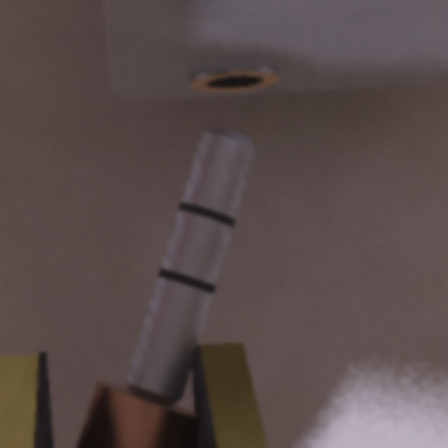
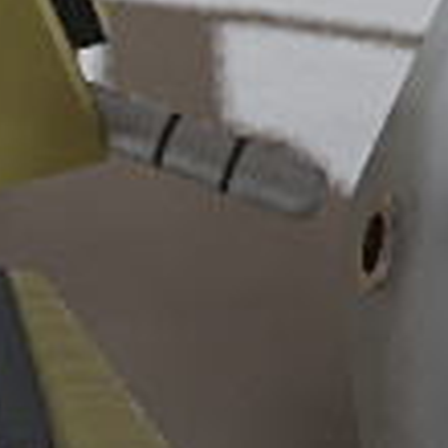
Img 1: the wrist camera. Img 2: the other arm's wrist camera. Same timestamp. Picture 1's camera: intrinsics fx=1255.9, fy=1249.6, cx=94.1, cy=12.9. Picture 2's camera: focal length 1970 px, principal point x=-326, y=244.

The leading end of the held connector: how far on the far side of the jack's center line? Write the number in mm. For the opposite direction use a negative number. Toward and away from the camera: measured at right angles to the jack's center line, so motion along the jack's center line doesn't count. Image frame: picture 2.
-1.6
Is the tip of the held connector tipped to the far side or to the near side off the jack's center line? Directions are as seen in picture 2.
near side
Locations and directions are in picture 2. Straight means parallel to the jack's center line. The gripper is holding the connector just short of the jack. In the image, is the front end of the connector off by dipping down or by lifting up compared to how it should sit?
down
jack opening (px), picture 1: x=234, y=81
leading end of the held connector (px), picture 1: x=231, y=134
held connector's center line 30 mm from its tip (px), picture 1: x=150, y=399
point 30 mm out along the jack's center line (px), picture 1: x=258, y=347
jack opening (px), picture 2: x=373, y=243
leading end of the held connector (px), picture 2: x=320, y=198
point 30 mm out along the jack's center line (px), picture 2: x=94, y=196
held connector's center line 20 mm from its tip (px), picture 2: x=141, y=131
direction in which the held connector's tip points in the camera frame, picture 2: [0.87, 0.37, -0.33]
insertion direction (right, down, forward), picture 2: [0.98, 0.17, -0.04]
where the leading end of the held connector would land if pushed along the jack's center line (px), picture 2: x=384, y=209
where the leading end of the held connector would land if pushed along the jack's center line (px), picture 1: x=226, y=74
